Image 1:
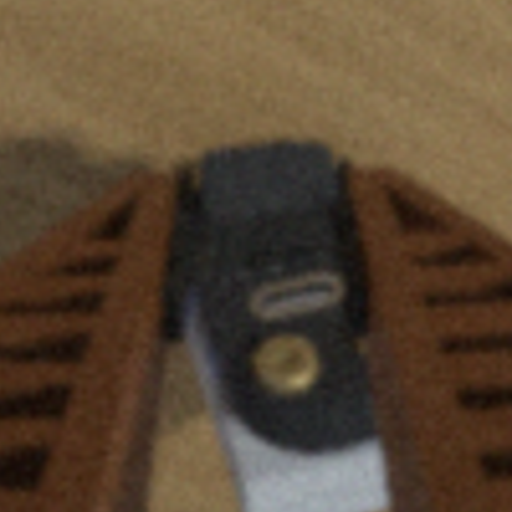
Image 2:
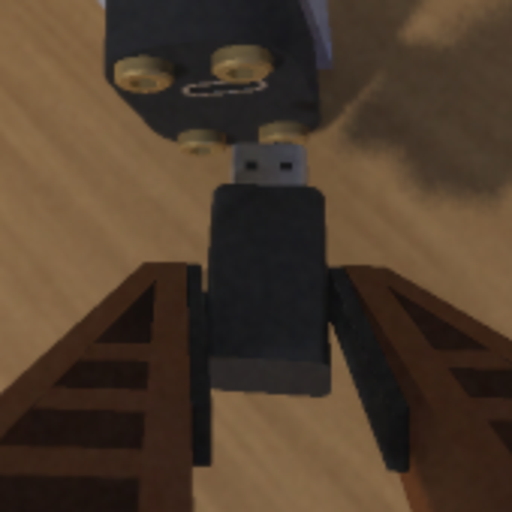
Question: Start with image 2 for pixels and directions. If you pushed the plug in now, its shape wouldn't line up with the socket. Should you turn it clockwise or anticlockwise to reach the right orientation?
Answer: Turn it anticlockwise.
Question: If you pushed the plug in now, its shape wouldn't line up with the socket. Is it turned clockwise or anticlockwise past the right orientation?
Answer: It's turned clockwise past it.
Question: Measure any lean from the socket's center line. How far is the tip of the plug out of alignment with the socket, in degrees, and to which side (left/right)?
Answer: 4 degrees, right
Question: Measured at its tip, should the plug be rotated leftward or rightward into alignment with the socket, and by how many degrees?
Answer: Leftward, 4°
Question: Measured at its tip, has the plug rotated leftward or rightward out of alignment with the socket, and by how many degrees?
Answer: Rightward, 4°
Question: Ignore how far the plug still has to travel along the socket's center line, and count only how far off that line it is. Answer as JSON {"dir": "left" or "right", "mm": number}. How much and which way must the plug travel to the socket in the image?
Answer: {"dir": "left", "mm": 5}
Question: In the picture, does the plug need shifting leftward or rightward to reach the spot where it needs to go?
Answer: It needs shifting leftward.
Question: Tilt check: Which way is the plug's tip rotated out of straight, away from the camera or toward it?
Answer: The tip is rotated 22° away from the camera.
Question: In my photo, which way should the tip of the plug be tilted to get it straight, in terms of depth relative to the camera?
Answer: Toward the camera
